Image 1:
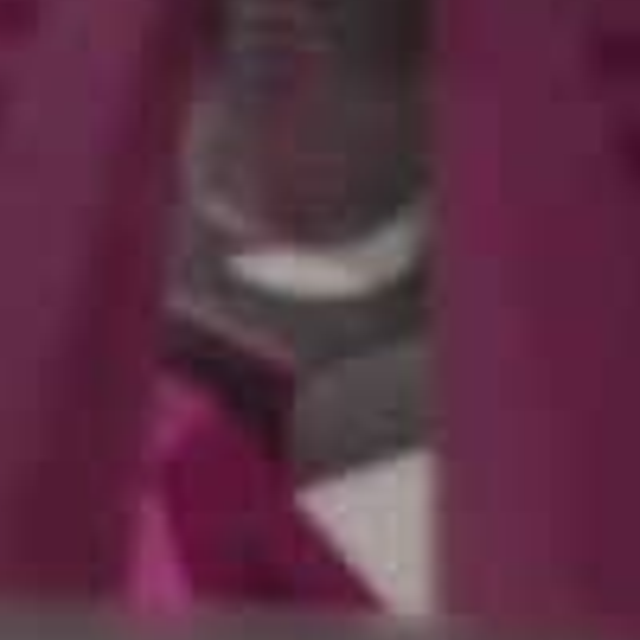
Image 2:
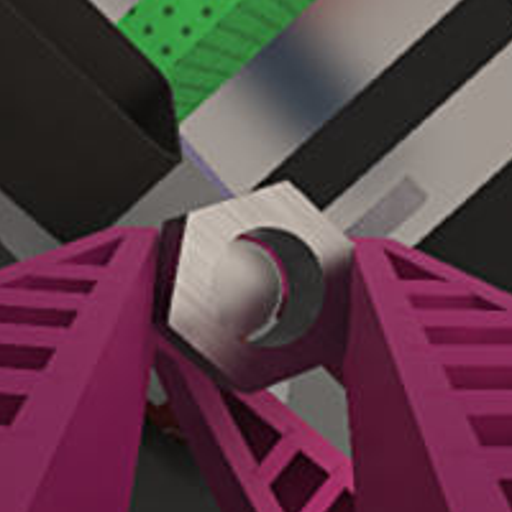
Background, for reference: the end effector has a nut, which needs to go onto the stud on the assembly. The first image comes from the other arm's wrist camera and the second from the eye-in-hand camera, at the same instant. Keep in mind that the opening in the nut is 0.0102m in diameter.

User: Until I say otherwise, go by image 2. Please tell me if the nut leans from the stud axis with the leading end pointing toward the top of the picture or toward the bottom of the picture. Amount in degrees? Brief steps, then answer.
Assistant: Leading end at (236, 288)
10 mm back along its center line: (275, 286)
If it were straight, that would be at (260, 284)
The difference has a component of 1.8 px toward the bottom of the picture
At about 12.06 px/mm, that's 1.8 / 12.06 = 0.1 mm
Its tail end leans asin(0.1 / 10) = 1° that way, so its leading end points toward the top of the picture
Final answer: 1° up
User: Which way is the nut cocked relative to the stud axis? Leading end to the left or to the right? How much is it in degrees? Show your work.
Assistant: Leading end at (236, 288)
10 mm back along its center line: (275, 286)
If it were straight, that would be at (260, 284)
The difference has a component of 15.4 px to the right
At about 11.86 px/mm, that's 15.4 / 11.86 = 1.3 mm
Its tail end leans asin(1.3 / 10) = 7° that way, so its leading end points to the left
Final answer: 7° left
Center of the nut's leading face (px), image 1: (309, 202)
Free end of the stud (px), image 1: (306, 162)
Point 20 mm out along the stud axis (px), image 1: (290, 433)
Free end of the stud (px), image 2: (233, 288)
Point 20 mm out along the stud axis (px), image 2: (285, 280)
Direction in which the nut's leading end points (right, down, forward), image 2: [-0.36, 0.17, 0.92]
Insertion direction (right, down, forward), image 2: [-0.24, 0.19, 0.95]
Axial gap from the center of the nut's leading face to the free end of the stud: 2.9 mm
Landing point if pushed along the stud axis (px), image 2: (230, 288)
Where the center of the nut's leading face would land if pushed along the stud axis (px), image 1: (312, 159)
